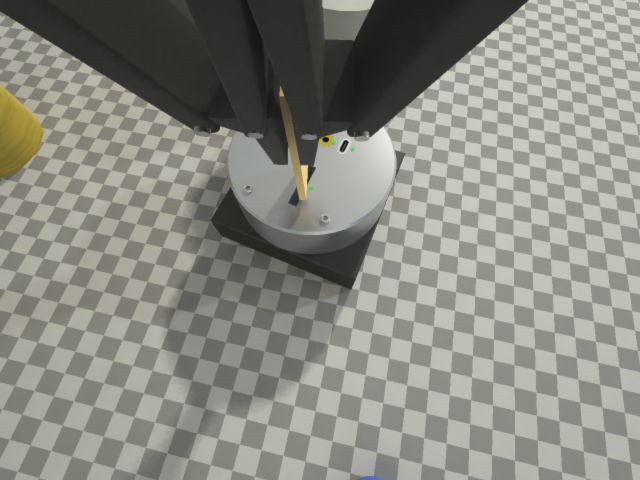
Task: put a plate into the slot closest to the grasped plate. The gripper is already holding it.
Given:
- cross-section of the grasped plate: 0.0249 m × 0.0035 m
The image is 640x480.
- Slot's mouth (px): (302, 184)
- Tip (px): (303, 179)
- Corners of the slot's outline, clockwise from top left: (308, 164), (316, 167), (296, 206), (287, 203)
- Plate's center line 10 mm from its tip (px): (302, 168)
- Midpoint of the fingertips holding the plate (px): (294, 138)
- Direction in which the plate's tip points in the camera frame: [0.04, 0.39, 0.92]
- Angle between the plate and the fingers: 22°
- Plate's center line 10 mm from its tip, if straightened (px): (303, 168)
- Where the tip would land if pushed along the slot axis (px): (304, 183)
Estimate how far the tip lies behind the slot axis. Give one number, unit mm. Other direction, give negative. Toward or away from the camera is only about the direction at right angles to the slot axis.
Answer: 0.9
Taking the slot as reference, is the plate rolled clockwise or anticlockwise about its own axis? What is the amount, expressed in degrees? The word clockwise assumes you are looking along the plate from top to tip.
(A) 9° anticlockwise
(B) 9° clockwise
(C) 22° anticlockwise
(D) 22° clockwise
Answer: C
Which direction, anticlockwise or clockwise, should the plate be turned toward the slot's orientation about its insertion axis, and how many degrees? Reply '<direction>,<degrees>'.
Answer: clockwise,22
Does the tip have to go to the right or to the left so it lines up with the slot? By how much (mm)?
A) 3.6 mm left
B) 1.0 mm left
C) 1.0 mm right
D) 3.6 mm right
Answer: B
